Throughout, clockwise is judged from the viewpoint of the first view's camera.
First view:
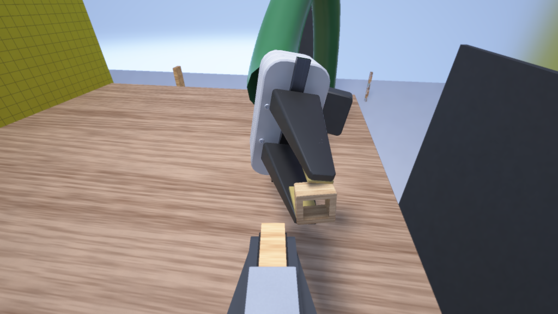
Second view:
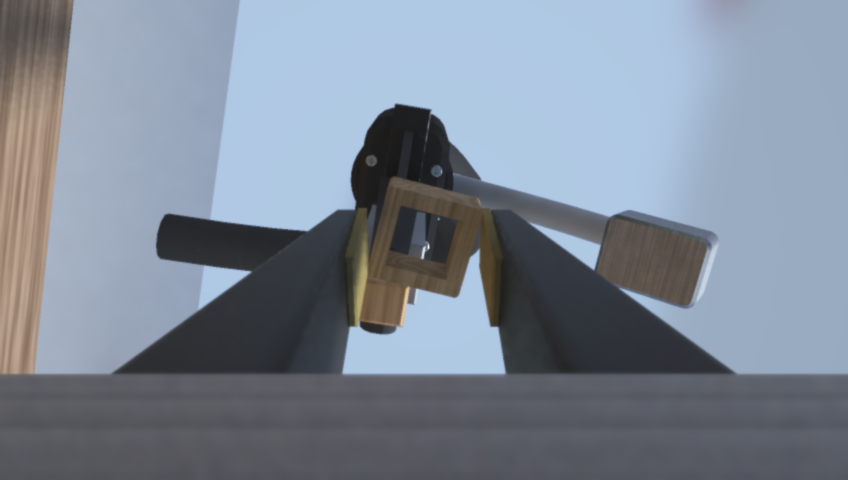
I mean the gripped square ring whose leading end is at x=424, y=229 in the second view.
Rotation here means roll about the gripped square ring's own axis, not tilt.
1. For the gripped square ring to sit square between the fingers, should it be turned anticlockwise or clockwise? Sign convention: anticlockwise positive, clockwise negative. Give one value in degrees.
-15

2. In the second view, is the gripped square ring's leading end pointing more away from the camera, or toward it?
away

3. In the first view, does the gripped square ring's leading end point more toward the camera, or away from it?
toward
